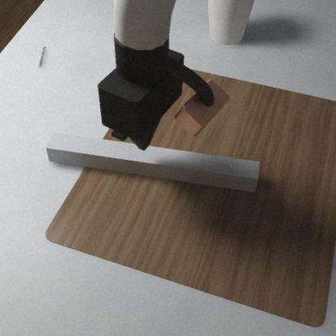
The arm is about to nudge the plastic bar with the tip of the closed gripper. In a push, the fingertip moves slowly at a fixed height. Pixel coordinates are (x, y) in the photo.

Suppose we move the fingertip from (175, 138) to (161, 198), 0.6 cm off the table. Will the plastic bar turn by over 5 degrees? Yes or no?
Yes

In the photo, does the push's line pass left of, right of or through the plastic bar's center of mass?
Right of it

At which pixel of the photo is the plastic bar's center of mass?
(151, 161)

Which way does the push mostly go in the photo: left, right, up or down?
down
